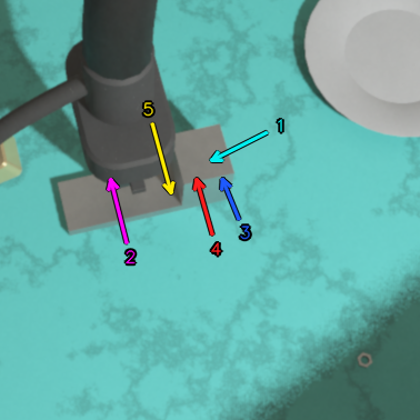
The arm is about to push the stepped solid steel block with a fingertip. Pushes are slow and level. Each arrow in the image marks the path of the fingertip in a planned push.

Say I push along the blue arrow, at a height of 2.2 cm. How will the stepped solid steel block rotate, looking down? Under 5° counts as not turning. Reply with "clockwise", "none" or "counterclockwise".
counterclockwise
